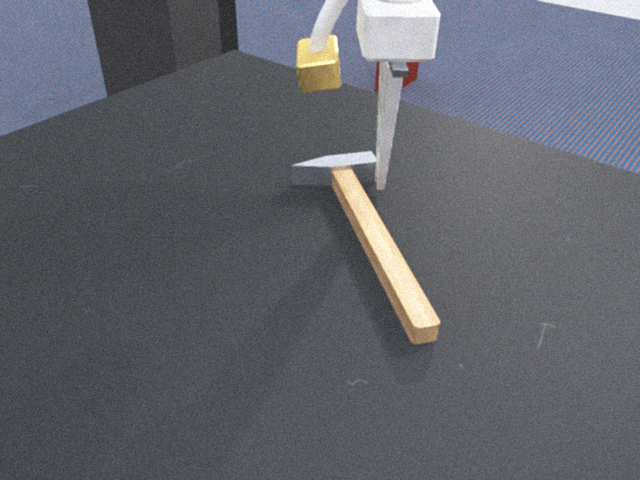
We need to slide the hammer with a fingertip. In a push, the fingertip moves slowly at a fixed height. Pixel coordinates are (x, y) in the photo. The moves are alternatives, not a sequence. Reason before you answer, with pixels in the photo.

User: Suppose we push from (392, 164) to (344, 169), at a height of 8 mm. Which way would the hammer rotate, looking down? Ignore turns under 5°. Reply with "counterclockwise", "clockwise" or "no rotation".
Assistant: Center of mass: (346, 178)
Looking along the push, its line passes 19 mm right of the center of mass.
Pushing on the right turns it counterclockwise.
Answer: counterclockwise

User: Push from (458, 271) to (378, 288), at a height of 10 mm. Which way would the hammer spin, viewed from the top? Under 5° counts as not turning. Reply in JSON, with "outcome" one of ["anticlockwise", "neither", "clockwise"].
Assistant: Center of mass: (346, 178)
Looking along the push, its line passes 150 mm left of the center of mass.
Pushing on the left turns it clockwise.
Answer: {"outcome": "clockwise"}

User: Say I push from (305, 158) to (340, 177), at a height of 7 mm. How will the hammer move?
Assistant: Center of mass: (346, 178)
Looking along the push, its line passes 2 mm left of the center of mass.
That leaves almost no lever to turn it.
Answer: It slides along with almost no turn.

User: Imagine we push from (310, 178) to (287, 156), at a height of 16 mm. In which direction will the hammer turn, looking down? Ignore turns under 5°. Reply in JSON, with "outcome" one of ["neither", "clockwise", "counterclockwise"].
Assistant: Center of mass: (346, 178)
Looking along the push, its line passes 34 mm left of the center of mass.
Pushing on the left turns it clockwise.
Answer: {"outcome": "clockwise"}

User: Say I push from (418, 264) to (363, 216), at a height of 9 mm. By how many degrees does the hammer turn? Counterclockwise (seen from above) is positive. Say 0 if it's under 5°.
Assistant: Center of mass: (346, 178)
Looking along the push, its line passes 19 mm left of the center of mass.
Pushing on the left turns it clockwise.
Answer: -10

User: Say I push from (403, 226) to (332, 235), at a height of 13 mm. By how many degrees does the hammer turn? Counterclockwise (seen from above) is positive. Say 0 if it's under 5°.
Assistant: Center of mass: (346, 178)
Looking along the push, its line passes 87 mm left of the center of mass.
Pushing on the left turns it clockwise.
Answer: -26

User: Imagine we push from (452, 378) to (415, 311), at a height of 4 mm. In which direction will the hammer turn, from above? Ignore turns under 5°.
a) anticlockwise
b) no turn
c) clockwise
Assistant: Center of mass: (346, 178)
The line of the push goes through the center of mass.
That leaves almost no lever to turn it.
Answer: b

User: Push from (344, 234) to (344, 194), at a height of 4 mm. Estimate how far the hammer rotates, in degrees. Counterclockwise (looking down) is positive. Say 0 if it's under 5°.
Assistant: Center of mass: (346, 178)
Looking along the push, its line passes 1 mm left of the center of mass.
The fingertip meets that side 74° from head-on, so it slides along it, and the force ends up right of the center of mass.
That turns it counterclockwise.
Answer: 14
